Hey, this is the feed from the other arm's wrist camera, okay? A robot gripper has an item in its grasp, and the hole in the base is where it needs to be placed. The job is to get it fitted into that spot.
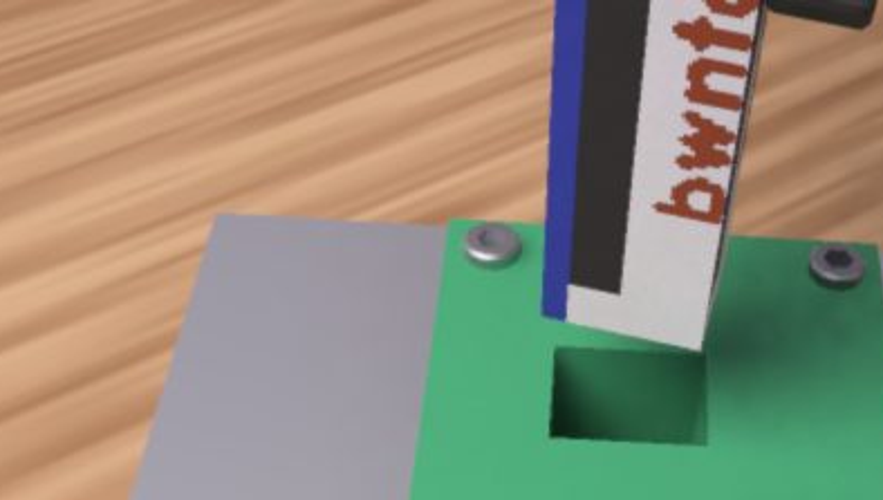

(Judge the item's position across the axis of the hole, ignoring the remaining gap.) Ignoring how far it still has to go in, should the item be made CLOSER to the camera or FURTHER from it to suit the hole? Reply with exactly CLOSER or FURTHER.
FURTHER
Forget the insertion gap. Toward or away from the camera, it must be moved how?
Away from the camera
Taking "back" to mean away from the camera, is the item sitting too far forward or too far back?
too far forward
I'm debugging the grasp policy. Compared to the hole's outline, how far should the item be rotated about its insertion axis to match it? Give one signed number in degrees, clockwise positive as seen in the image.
-12°
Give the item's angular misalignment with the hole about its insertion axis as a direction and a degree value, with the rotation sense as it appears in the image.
clockwise 12 deg
